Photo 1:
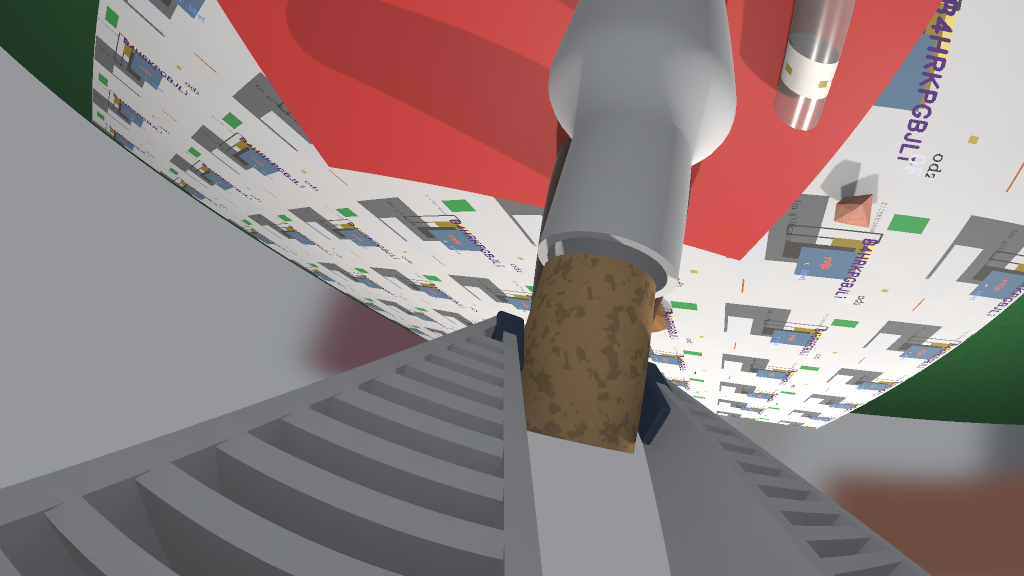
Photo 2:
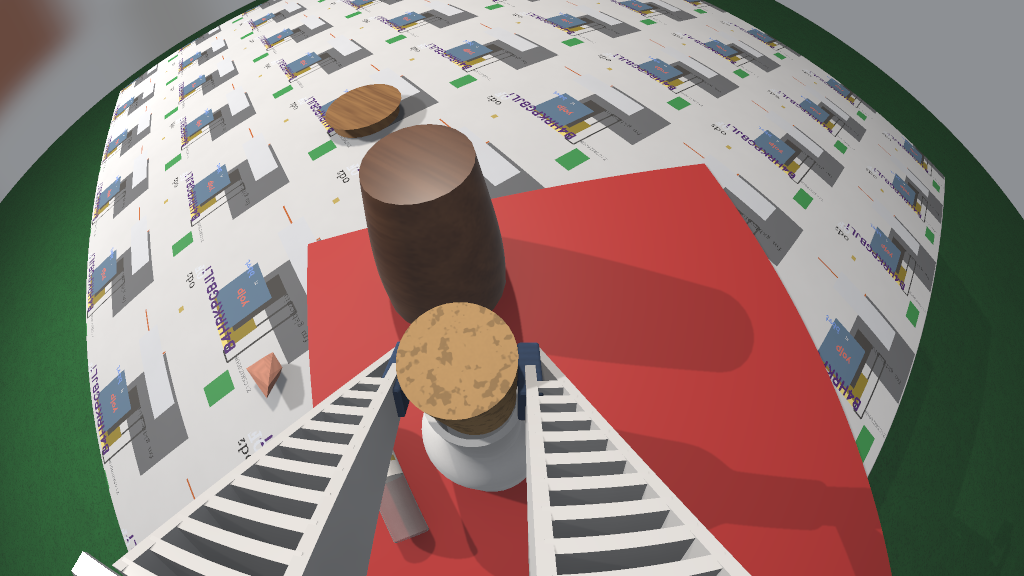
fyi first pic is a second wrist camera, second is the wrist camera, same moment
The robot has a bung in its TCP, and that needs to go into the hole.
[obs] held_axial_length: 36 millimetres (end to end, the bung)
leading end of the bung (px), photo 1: (599, 280)
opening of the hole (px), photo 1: (606, 270)
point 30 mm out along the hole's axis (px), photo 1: (572, 398)
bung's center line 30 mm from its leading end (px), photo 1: (570, 413)
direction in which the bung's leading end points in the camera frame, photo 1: [0.25, -0.91, 0.32]
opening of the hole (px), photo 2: (472, 396)
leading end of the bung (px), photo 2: (475, 394)
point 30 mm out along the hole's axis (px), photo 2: (461, 367)
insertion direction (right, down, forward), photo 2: [0.00, 0.49, 0.87]
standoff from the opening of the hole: 0.0032 m
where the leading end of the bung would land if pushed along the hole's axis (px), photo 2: (476, 397)
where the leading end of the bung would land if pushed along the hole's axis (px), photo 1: (602, 268)

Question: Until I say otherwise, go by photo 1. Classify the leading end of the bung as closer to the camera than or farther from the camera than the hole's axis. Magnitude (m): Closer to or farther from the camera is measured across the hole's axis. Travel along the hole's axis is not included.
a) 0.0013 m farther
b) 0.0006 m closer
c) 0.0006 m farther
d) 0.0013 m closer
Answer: b

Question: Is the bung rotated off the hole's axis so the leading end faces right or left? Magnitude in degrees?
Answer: left, 3 degrees

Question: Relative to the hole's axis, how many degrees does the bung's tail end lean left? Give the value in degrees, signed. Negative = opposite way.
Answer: -3

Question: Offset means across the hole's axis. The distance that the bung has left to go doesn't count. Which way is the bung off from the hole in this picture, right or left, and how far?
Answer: Left, 1.1 mm

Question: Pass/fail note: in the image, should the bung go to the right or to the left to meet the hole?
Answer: To the right

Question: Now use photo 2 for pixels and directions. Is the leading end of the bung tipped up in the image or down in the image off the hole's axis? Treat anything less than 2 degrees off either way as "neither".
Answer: neither
